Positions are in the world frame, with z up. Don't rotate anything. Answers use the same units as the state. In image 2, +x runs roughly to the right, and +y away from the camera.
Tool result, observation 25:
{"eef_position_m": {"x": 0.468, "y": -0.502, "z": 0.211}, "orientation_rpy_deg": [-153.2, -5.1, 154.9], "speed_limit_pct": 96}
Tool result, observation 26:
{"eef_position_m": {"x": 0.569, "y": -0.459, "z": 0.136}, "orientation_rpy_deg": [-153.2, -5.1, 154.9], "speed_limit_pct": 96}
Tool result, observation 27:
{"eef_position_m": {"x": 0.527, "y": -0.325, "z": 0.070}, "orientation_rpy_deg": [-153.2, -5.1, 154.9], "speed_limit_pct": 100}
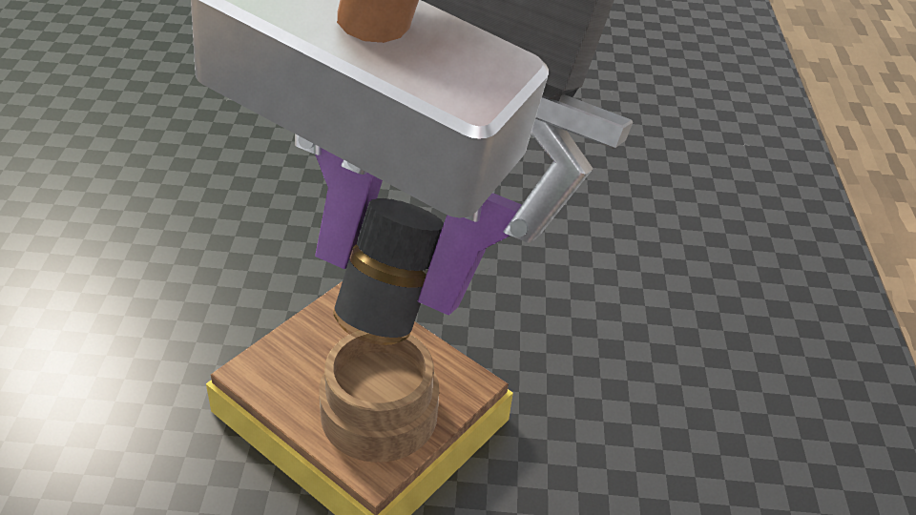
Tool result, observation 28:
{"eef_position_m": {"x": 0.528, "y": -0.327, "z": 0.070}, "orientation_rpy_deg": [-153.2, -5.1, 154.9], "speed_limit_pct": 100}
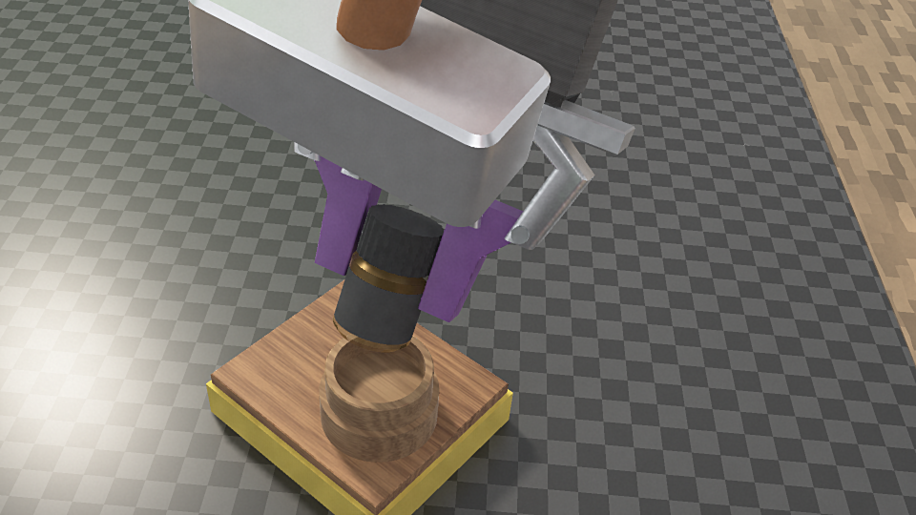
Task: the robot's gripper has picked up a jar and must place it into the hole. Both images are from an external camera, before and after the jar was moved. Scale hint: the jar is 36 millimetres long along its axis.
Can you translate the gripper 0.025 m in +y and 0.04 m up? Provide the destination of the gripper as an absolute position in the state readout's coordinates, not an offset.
{"x": 0.528, "y": -0.302, "z": 0.110}
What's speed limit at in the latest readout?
100%
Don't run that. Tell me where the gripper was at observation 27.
{"x": 0.527, "y": -0.325, "z": 0.070}
